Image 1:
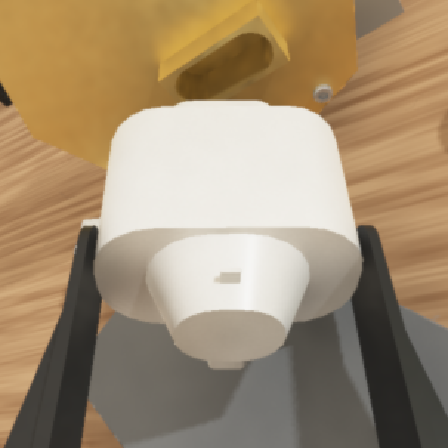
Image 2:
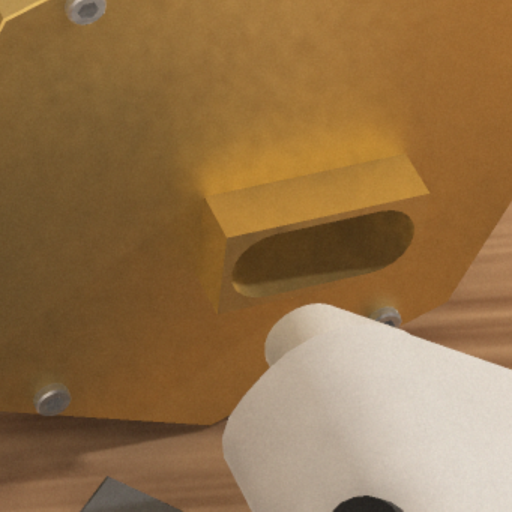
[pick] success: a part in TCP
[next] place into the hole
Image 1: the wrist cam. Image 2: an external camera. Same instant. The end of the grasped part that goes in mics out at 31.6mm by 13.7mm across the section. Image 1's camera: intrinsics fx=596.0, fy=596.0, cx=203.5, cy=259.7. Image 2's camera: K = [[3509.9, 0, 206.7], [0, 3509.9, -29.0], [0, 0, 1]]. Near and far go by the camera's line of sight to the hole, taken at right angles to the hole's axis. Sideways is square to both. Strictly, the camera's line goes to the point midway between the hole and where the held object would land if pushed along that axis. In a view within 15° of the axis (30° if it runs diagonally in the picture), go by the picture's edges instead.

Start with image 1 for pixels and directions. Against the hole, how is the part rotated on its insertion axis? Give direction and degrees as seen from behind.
Clockwise 36°
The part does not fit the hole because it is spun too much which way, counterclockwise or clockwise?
clockwise
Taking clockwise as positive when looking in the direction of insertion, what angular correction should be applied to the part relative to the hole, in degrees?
-36°
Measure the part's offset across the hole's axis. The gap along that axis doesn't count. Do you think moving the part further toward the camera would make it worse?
No
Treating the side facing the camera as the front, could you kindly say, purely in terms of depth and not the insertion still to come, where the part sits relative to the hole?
Behind it
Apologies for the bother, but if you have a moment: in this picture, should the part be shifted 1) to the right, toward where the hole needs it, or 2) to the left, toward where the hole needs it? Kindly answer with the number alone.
1
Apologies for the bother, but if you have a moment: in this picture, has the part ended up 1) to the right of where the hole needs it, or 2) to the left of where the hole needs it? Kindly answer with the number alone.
2
